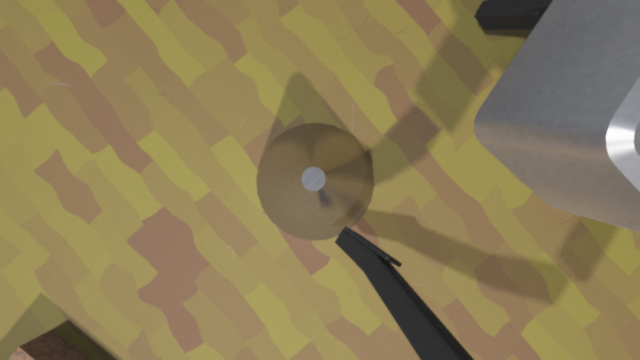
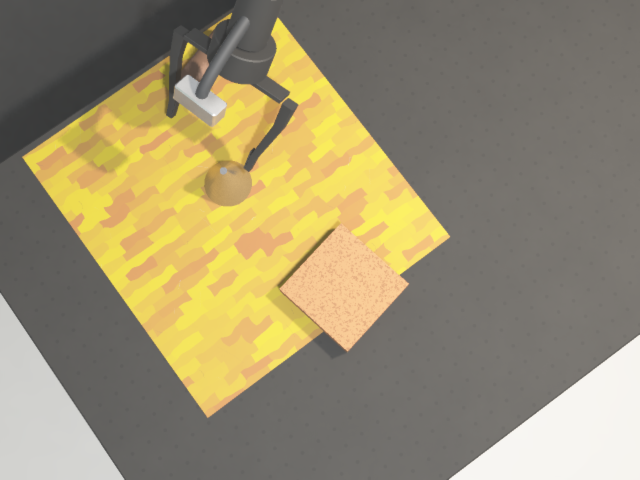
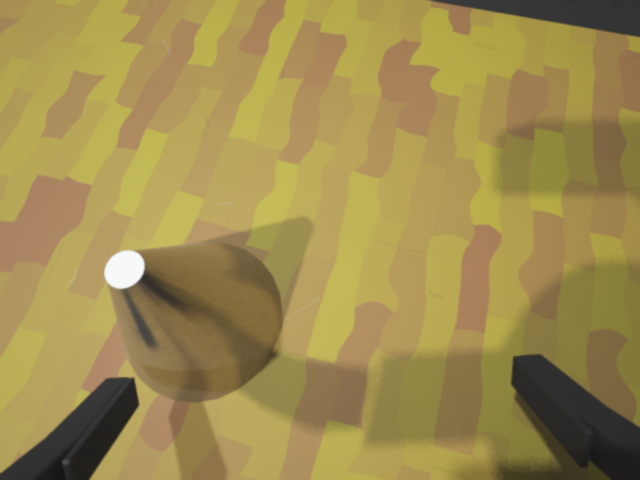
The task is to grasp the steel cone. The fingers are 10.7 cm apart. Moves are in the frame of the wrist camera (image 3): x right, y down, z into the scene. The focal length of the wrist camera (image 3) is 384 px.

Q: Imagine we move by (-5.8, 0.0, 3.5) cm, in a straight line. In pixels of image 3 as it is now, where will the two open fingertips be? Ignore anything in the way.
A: (27, 353) and (311, 337)

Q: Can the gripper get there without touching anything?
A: No
